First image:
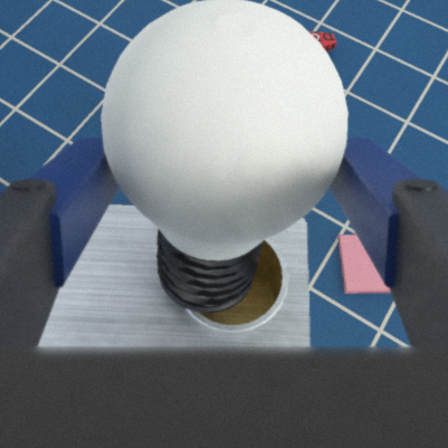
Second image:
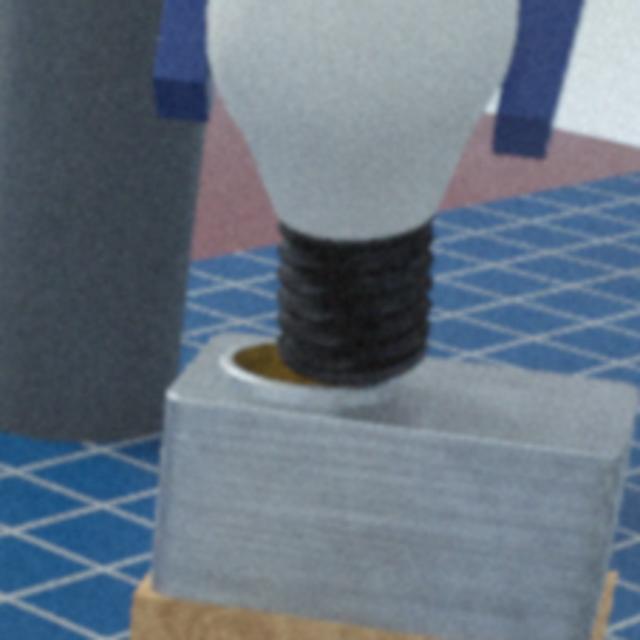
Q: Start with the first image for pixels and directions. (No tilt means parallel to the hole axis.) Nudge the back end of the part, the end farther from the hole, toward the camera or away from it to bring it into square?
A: Toward the camera
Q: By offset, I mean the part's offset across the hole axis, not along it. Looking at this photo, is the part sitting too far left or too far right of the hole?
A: It's sitting too far left.
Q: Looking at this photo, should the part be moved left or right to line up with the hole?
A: It should be moved right.
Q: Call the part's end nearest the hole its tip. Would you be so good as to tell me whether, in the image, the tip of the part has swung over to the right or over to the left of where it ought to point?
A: It has swung 4° over to the left.
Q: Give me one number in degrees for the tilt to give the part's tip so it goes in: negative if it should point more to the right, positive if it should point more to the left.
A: -4°
